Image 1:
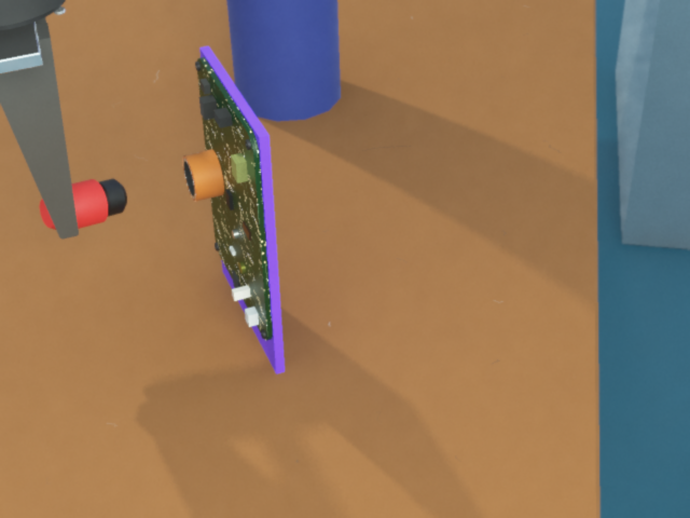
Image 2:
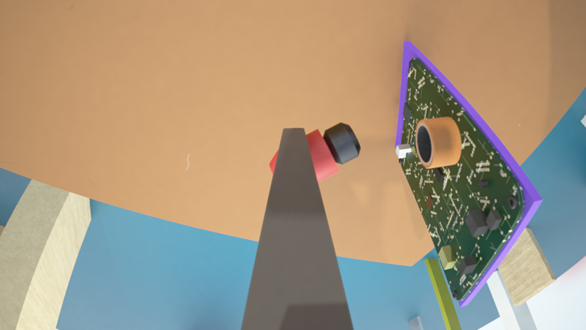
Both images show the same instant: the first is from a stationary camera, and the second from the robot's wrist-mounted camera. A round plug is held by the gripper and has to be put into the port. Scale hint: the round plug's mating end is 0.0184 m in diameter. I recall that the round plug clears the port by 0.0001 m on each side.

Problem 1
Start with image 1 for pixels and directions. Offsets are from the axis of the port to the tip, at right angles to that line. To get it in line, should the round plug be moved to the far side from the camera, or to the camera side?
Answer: To the camera side, 8 mm.

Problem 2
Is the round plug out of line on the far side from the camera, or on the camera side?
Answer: On the far side from the camera, 8 mm.

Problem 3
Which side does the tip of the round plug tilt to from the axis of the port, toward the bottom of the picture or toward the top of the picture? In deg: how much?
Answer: 1.0° up

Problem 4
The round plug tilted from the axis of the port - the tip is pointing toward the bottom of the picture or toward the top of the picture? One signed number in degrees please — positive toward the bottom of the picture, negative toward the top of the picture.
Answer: -1.0

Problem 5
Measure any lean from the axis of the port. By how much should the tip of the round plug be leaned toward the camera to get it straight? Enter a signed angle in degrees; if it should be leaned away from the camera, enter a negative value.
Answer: 19.5°

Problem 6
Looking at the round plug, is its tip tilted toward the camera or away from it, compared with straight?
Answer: away

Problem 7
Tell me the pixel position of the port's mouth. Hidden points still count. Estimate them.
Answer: (189,178)

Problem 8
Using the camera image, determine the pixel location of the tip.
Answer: (120,194)

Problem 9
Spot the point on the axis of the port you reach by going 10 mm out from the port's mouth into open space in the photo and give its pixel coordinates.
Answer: (170,182)

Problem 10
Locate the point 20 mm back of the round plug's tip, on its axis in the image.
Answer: (86,203)

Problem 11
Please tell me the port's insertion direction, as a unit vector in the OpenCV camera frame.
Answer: [0.93, -0.24, 0.29]

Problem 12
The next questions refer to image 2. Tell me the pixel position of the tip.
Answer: (354,136)

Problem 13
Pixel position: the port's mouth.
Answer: (424,144)

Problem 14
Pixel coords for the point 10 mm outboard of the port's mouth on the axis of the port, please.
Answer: (405,146)

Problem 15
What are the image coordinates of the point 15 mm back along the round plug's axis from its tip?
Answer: (326,151)

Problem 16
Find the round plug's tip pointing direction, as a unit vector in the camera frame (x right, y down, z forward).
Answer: [0.89, -0.45, -0.10]

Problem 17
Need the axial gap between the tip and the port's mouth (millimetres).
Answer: 35

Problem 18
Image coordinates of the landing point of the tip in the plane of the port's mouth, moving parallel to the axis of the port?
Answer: (422,128)

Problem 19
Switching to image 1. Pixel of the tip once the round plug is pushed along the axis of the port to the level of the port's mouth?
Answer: (186,179)

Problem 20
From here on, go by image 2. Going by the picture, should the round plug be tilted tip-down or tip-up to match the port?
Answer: tip-down

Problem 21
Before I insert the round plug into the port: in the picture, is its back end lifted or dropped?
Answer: Dropped
